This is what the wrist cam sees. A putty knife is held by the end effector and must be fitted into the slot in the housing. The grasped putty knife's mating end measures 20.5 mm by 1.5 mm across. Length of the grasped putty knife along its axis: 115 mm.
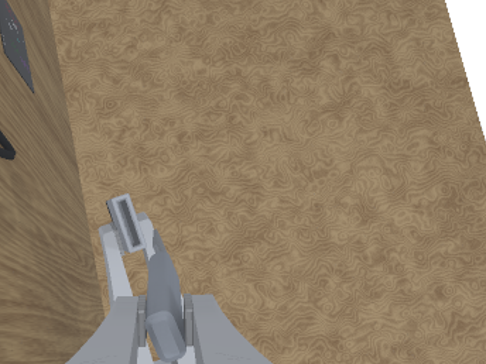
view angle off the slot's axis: 7°

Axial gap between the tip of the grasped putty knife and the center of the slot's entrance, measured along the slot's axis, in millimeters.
Can't tell exactly when looking along the axis: roughly 9 to 41 mm. A side view would settle it.
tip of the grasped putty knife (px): (163, 246)
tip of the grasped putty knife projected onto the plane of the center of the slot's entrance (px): (154, 244)

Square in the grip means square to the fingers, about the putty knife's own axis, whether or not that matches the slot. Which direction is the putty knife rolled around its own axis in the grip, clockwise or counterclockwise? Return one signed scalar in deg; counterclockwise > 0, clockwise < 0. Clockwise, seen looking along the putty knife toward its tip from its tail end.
21
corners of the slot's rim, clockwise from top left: (117, 202), (125, 199), (141, 244), (133, 246)

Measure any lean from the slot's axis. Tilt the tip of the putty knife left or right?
Left
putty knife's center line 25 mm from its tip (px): (164, 259)
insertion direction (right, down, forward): [-0.18, -0.03, 0.98]
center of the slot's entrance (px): (129, 223)

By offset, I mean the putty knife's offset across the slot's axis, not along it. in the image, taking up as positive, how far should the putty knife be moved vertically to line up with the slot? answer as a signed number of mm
+10.6 mm

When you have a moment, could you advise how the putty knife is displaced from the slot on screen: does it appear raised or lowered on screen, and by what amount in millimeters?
Lowered, 10.6 mm

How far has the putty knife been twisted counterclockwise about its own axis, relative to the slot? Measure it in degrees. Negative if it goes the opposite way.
4

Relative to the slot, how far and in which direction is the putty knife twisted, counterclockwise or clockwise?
It's twisted 4° counterclockwise.

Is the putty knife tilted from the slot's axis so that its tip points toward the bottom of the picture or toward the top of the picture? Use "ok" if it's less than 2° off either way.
up

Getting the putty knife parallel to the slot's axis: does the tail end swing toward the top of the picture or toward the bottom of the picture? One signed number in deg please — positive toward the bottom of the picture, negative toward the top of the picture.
-11
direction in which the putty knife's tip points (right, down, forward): [0.00, -0.22, 0.98]
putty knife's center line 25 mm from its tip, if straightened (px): (174, 248)
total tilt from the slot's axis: 15°
